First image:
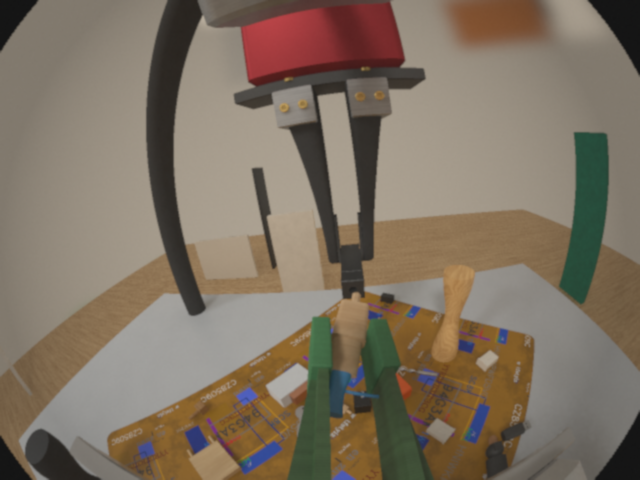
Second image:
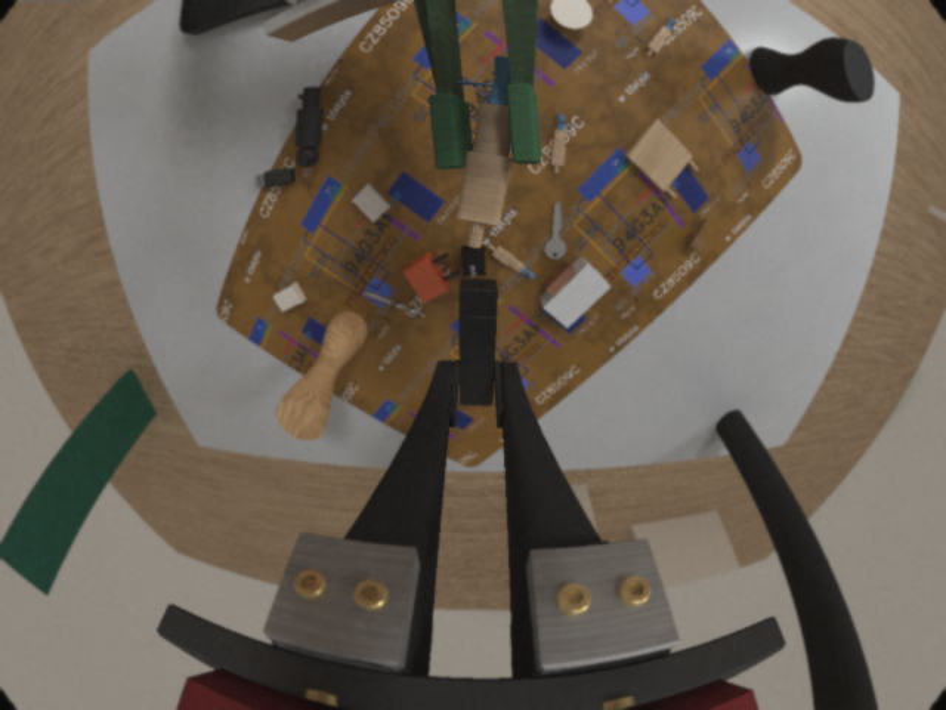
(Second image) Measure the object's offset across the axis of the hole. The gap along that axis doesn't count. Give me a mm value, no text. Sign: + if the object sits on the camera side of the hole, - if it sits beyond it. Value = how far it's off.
6.3

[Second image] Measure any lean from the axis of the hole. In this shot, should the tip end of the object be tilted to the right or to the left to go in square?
It should be tilted to the right.

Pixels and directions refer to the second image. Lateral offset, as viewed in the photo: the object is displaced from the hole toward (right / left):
Left

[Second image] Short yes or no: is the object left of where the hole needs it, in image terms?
Yes
